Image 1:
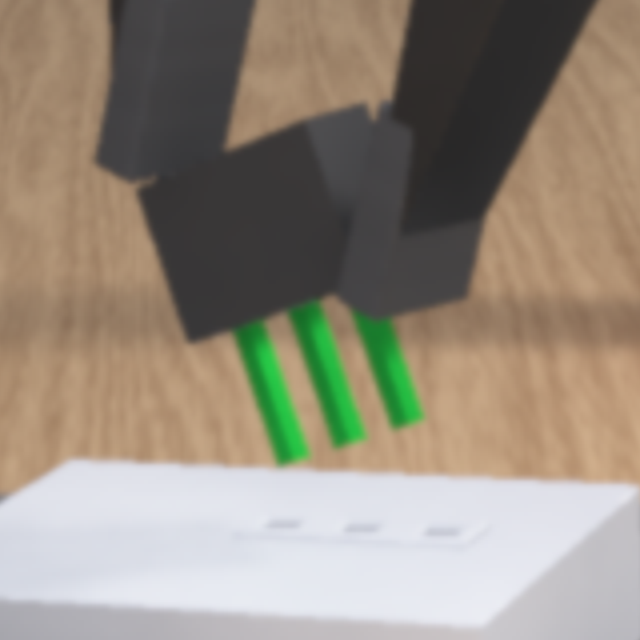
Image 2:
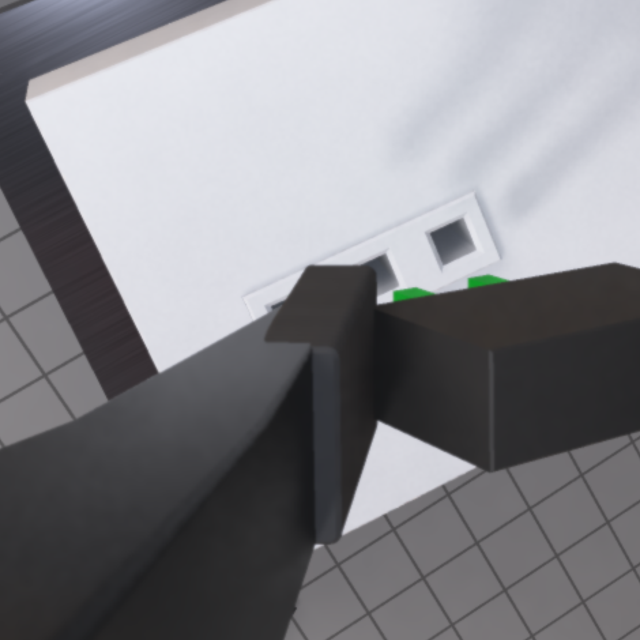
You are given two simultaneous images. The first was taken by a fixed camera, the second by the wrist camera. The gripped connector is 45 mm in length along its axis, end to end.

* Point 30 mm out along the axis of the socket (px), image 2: [425, 338]

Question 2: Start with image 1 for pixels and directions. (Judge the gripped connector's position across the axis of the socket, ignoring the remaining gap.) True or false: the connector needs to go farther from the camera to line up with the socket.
False

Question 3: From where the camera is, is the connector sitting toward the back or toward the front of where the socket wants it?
back
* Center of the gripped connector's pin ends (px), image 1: [350, 444]
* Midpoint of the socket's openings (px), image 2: [376, 278]
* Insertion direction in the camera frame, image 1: [0.06, 0.98, 0.20]
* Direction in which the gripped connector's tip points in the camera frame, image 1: [0.32, 0.95, -0.04]

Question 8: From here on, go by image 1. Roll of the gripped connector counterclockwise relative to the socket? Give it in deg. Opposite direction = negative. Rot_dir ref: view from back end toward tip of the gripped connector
-22

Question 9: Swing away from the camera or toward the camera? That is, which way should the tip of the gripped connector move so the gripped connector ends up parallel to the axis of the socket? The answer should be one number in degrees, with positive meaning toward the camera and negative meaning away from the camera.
-13

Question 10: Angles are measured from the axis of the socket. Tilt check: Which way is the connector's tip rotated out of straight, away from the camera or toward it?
The tip is rotated 13° toward the camera.
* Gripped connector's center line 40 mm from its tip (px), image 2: [598, 368]
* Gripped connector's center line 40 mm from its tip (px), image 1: [259, 179]
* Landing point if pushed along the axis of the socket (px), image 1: [354, 523]

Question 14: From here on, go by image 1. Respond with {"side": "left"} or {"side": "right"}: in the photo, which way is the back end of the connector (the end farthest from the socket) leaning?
{"side": "left"}

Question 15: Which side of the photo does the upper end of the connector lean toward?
The left.
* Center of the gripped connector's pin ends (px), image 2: [404, 302]
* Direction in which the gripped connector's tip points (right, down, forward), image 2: [-0.64, -0.12, 0.76]
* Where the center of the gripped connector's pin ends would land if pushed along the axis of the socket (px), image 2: [386, 280]
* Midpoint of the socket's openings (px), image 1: [360, 525]

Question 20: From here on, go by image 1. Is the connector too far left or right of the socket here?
left

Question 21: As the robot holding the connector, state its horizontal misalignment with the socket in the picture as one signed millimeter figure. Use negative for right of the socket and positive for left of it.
+0.8 mm
